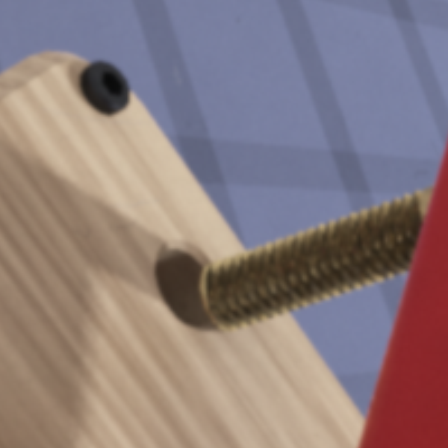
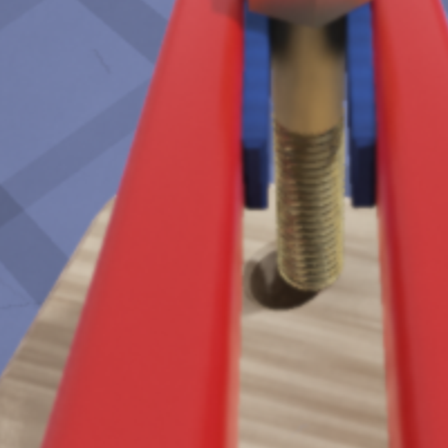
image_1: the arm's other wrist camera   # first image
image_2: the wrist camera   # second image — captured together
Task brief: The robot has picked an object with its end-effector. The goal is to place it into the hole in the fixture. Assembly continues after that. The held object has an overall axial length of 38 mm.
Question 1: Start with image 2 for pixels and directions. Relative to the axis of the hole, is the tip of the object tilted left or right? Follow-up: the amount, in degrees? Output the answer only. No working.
left, 11°
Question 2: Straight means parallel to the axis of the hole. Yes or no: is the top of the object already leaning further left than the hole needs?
no
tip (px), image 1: (218, 297)
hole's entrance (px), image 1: (191, 285)
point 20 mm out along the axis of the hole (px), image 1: (381, 178)
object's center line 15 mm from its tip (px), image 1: (381, 242)
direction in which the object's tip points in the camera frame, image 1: [-0.91, 0.33, 0.25]
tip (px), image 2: (310, 264)
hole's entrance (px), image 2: (285, 273)
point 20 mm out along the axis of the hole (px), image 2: (232, 124)
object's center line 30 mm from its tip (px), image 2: (307, 17)
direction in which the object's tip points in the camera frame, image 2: [0.01, 0.79, 0.61]
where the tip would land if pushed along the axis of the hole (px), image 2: (312, 269)
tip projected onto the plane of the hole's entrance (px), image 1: (212, 301)
